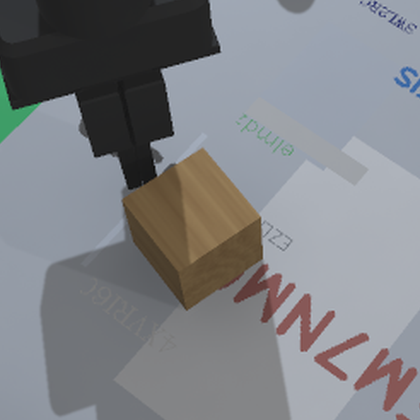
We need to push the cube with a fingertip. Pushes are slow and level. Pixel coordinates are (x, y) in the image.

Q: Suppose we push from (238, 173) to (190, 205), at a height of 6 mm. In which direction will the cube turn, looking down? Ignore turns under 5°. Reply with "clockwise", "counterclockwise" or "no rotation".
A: counterclockwise
